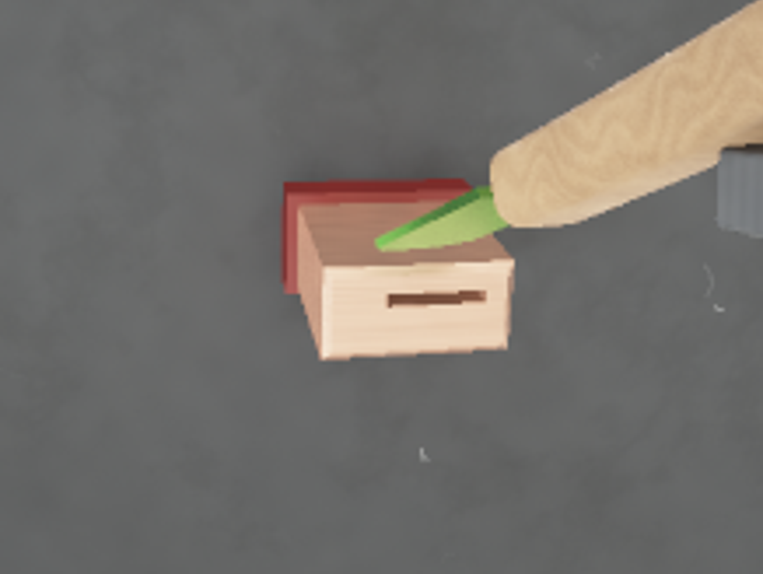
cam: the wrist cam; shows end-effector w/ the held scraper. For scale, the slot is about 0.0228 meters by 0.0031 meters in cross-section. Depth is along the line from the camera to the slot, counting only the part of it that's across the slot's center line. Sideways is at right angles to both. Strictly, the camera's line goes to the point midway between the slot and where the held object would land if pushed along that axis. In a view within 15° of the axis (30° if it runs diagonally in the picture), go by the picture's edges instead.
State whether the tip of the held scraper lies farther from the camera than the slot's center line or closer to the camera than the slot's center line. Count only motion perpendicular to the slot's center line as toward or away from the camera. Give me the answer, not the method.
Closer
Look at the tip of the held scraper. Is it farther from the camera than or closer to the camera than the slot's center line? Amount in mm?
16 mm closer
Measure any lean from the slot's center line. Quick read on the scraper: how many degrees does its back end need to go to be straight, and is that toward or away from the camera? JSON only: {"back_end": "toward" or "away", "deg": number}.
{"back_end": "away", "deg": 21.0}
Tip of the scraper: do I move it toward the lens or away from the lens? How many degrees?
Toward the lens, 21.0°
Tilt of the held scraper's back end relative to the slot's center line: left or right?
Right
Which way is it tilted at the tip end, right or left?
left
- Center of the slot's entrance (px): [436, 298]
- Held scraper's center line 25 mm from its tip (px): [460, 223]
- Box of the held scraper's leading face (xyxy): [382, 242, 437, 251]
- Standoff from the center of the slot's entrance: 3 mm
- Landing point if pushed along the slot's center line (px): [407, 241]
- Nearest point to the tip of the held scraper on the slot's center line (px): [440, 304]
